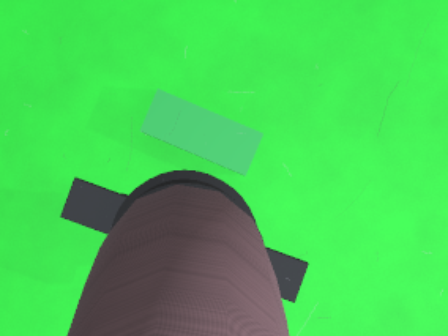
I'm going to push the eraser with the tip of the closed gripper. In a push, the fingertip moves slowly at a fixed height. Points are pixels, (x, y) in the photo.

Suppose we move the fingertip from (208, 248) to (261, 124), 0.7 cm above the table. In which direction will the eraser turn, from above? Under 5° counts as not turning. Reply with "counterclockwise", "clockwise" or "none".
counterclockwise
